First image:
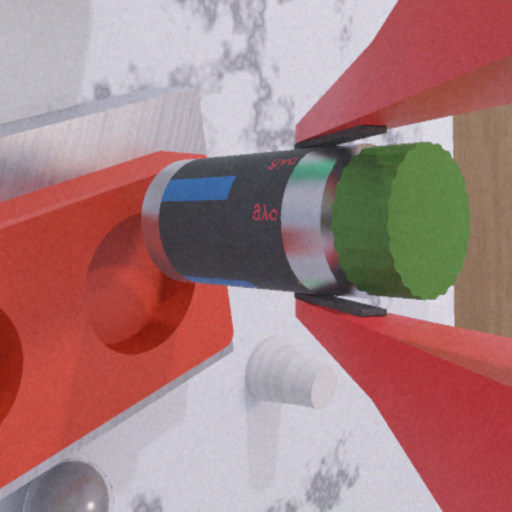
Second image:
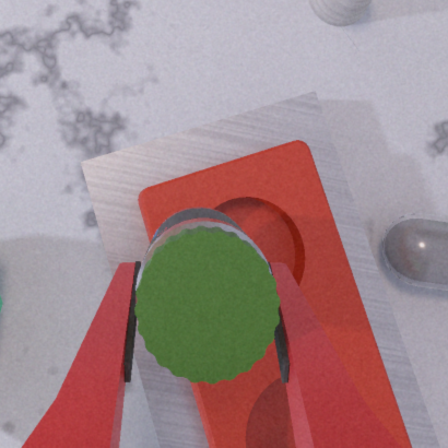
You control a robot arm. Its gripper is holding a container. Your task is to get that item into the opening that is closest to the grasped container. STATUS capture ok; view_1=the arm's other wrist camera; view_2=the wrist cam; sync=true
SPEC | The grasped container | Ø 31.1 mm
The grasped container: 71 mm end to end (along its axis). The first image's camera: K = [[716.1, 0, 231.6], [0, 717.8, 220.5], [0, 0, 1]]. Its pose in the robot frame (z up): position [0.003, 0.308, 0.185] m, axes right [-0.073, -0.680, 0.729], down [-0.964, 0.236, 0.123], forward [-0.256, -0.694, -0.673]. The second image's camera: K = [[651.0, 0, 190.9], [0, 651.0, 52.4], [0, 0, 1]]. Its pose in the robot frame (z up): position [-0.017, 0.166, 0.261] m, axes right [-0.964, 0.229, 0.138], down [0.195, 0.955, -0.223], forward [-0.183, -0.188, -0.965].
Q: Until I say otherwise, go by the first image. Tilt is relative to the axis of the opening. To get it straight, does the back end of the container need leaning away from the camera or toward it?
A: Away from the camera
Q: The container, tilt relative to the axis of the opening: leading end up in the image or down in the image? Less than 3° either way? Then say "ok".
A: Down
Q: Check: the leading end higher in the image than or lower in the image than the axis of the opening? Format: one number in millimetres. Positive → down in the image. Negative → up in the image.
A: -18.4
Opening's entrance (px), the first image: (144, 283)
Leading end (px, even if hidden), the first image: (184, 220)
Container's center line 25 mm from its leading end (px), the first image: (254, 220)
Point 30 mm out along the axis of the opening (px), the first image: (224, 306)
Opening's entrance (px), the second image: (248, 256)
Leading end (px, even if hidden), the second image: (198, 257)
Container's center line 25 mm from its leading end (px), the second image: (201, 270)
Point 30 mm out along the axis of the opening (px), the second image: (271, 265)
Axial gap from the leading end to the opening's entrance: 12.8 mm
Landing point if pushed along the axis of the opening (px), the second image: (193, 254)
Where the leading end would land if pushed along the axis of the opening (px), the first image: (152, 215)
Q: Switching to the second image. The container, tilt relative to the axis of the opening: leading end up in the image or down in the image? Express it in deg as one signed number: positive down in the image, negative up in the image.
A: -3
